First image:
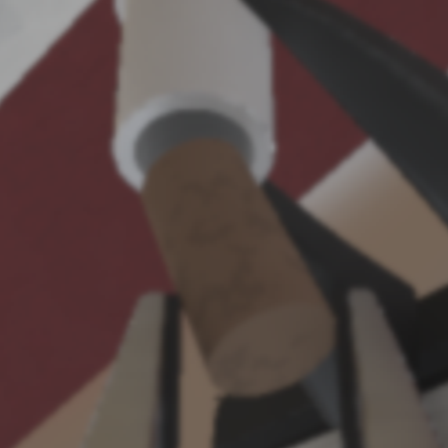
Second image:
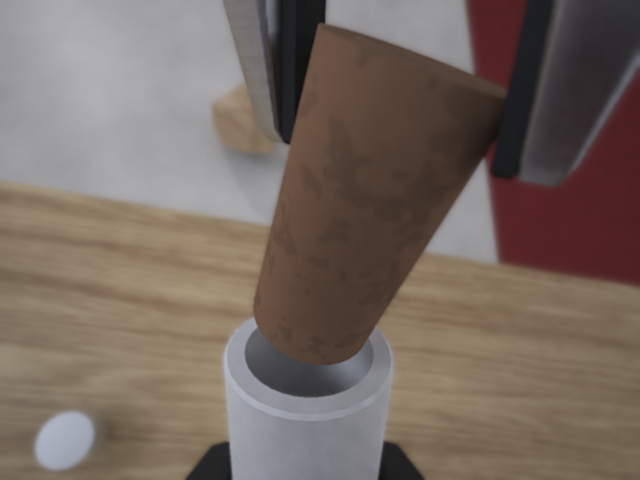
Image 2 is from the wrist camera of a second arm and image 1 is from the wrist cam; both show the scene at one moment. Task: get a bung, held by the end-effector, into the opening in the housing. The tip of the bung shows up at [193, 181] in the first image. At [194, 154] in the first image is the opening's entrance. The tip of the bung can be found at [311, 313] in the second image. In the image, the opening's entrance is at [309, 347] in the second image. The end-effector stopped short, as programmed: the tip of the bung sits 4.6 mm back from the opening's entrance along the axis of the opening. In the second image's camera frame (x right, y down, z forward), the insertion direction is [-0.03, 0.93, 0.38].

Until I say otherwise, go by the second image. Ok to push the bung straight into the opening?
Not yet. Swing the bung's tail end 15° left and 12° away from the camera, pivoting on its tip. Then push it straight in.
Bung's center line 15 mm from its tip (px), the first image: [235, 271]
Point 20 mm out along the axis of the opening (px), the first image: [191, 281]
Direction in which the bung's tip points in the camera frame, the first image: [-0.35, -0.75, 0.56]
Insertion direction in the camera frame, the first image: [-0.02, -0.80, 0.59]
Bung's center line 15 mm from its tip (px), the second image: [358, 200]
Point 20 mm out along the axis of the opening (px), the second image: [315, 178]
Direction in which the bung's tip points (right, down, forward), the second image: [-0.29, 0.79, 0.55]
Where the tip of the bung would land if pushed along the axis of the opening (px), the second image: [310, 346]
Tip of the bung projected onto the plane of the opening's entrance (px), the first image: [194, 153]

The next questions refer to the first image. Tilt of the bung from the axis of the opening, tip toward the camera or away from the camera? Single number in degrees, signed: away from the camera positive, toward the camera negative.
+2
